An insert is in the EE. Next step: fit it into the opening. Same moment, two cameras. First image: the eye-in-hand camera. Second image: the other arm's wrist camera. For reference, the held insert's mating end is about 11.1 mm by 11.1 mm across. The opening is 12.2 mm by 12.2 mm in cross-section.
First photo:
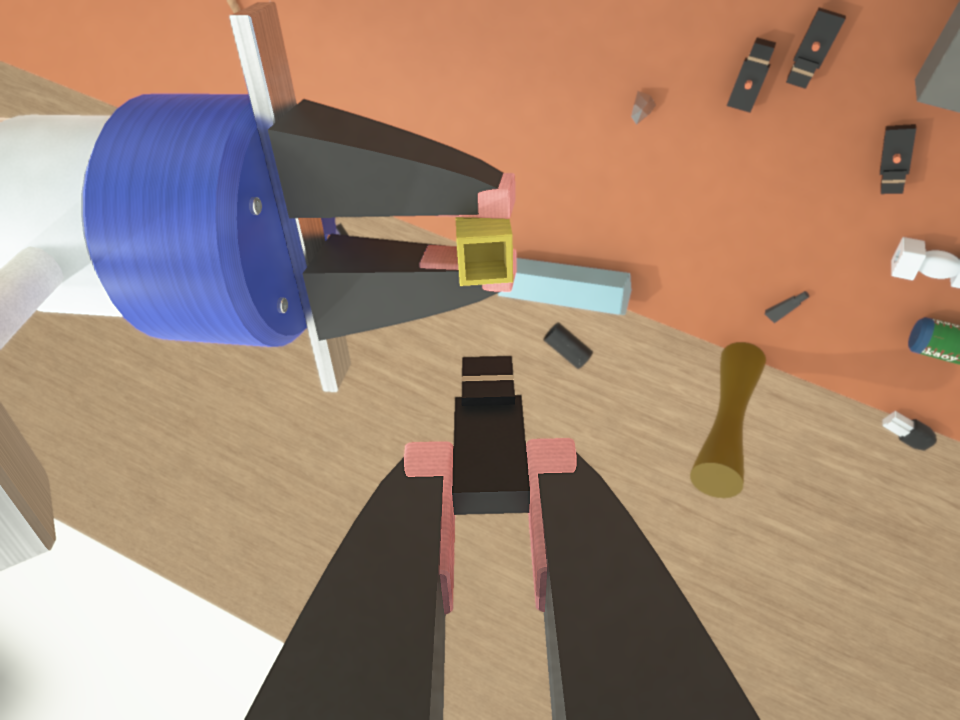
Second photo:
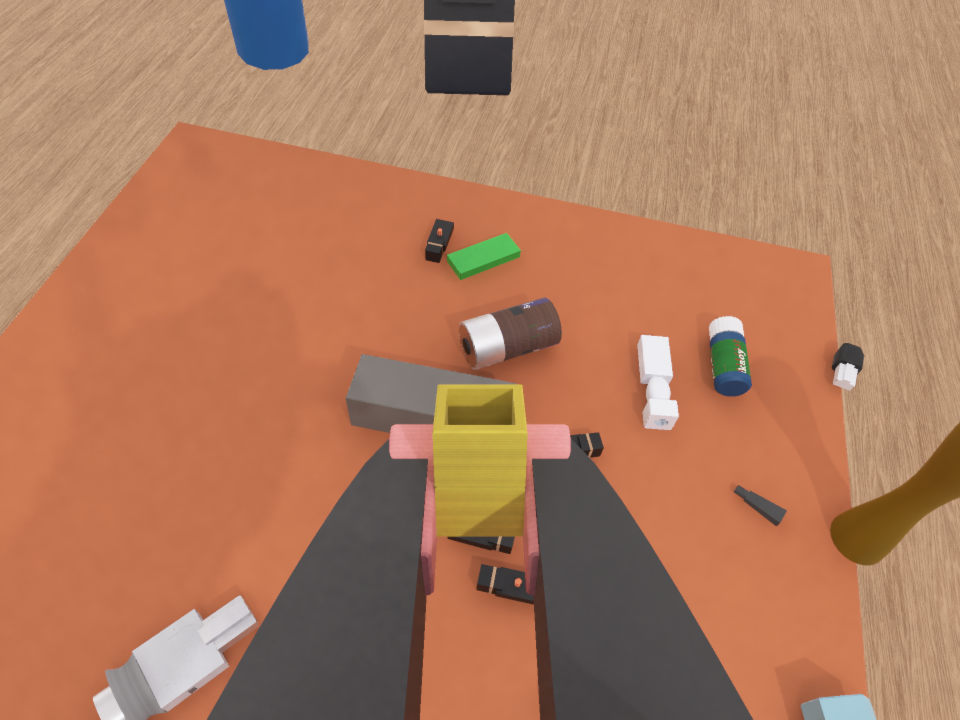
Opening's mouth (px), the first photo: (485,261)
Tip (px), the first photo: (487,374)
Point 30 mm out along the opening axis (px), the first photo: (492,320)
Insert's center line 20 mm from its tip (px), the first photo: (489,438)
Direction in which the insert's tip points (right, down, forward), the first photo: [-0.01, -0.64, 0.77]
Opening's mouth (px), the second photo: (479,405)
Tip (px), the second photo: (469,87)
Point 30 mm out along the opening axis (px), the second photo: (479,244)
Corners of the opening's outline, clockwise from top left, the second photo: (447,388), (512,388), (515,425), (444,425)
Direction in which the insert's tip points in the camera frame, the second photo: [-0.02, 0.86, 0.51]
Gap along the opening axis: 53.2 mm
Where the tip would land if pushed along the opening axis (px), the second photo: (471,413)
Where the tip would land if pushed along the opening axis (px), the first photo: (476,257)
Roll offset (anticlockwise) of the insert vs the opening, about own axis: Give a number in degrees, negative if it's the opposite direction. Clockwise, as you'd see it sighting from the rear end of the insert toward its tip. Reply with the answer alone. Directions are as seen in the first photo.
-0.9
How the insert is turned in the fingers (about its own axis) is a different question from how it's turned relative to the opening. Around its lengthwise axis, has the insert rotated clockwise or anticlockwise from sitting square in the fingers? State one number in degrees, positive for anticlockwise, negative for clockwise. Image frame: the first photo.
0.0
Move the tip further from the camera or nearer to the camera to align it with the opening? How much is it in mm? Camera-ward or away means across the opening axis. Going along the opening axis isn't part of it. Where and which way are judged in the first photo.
1.6 mm further
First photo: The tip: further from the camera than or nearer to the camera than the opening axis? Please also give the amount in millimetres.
1.6 mm nearer
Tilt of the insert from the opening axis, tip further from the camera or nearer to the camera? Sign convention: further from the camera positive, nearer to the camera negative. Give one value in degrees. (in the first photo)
-1.3
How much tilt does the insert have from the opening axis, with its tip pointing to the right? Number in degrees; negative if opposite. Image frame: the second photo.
-1.4
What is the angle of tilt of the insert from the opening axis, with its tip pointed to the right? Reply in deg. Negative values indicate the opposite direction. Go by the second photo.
-1.4
